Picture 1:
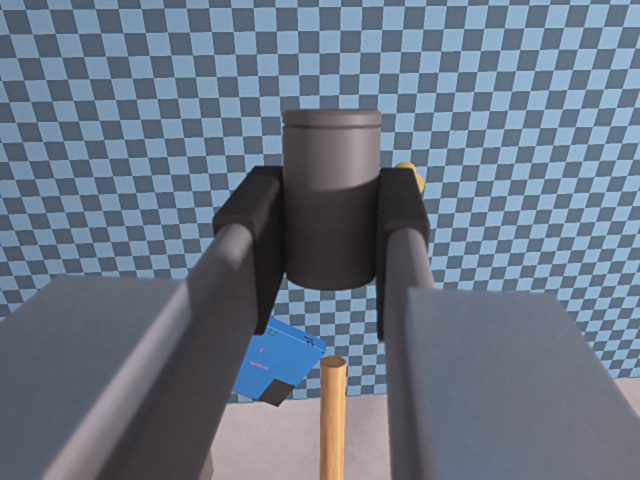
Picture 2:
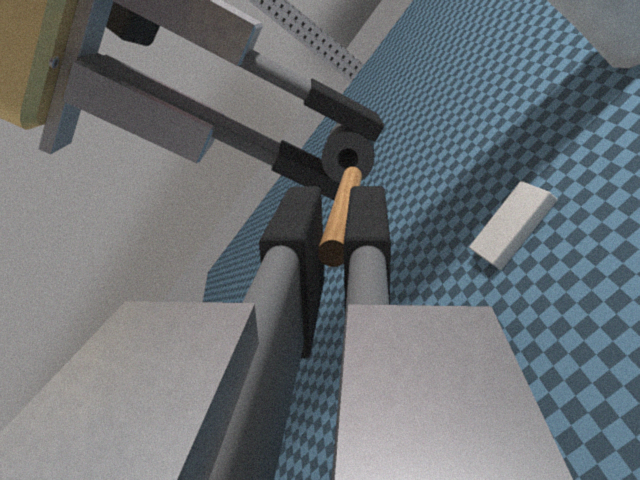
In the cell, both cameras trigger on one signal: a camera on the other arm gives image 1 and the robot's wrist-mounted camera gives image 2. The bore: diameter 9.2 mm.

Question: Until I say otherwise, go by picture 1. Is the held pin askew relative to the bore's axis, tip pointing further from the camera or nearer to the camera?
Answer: further
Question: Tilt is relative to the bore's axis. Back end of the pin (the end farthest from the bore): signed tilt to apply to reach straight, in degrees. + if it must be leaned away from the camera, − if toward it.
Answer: 2°
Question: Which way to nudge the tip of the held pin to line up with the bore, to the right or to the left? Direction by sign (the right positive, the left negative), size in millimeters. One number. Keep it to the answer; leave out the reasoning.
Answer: -1.1
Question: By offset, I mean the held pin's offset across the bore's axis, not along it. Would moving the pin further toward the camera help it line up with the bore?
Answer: Yes
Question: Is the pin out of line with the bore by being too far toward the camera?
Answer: No
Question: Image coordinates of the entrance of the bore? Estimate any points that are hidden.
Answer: (330, 273)
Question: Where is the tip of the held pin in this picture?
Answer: (333, 361)
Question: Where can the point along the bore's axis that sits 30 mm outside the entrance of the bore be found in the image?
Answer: (329, 375)
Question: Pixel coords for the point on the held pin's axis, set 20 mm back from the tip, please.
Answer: (332, 423)
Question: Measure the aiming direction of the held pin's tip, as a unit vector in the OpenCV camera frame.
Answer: [0.01, -0.97, -0.26]
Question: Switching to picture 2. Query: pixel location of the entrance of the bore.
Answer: (347, 158)
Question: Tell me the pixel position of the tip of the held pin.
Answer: (352, 176)
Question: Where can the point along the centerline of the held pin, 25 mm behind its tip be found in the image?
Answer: (347, 194)
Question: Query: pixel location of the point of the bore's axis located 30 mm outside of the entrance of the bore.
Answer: (344, 176)
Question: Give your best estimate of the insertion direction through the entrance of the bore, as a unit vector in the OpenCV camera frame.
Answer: [0.09, -0.38, 0.92]
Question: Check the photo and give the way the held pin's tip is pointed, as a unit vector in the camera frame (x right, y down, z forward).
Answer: [0.13, -0.37, 0.92]
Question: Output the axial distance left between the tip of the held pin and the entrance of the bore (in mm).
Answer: 27.3
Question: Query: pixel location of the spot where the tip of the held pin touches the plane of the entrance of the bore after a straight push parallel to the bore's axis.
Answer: (354, 160)
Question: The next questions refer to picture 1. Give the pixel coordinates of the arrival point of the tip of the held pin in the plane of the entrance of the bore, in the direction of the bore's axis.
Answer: (334, 269)
